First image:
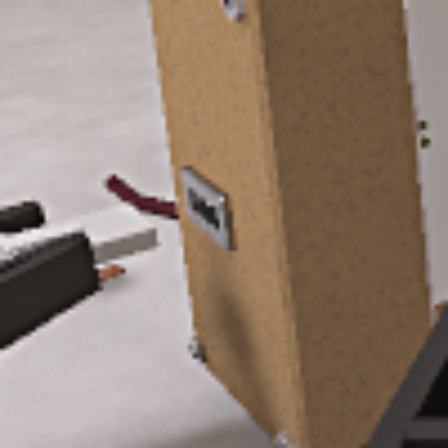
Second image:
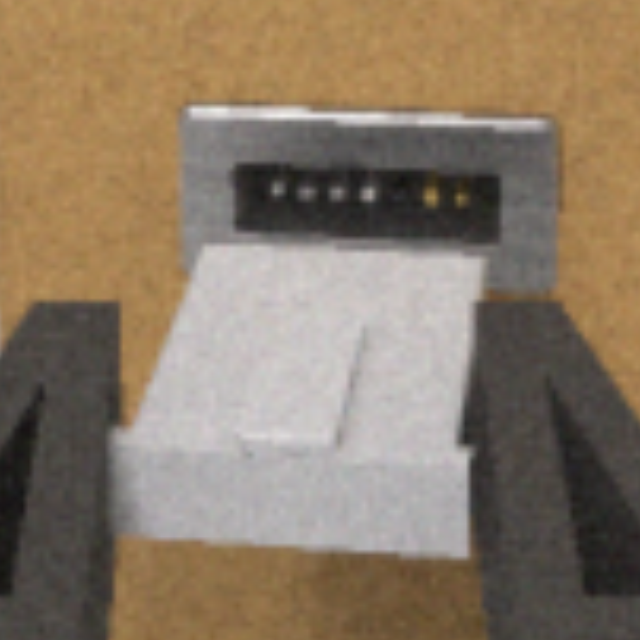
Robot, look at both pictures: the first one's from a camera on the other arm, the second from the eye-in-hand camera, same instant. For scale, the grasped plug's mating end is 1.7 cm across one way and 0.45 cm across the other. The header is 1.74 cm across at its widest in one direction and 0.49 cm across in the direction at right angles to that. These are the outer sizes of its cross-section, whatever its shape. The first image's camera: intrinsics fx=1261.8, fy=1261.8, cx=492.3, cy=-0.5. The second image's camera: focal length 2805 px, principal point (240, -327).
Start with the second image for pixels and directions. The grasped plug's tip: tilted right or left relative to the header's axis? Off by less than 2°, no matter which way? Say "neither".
neither

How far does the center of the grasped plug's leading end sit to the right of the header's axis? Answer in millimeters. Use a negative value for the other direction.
-0.1

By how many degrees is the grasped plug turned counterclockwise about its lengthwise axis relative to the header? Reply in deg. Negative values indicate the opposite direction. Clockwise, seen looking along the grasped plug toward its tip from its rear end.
0
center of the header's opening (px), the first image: (203, 208)
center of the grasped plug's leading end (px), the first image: (144, 224)
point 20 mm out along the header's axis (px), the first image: (108, 235)
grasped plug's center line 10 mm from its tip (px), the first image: (95, 238)
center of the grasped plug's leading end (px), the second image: (344, 282)
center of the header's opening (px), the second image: (366, 203)
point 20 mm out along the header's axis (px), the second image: (332, 335)
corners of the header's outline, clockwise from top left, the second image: (232, 162), (502, 173), (501, 245), (233, 232)
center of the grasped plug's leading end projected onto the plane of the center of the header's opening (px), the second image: (364, 202)
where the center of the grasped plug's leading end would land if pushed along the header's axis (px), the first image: (203, 207)
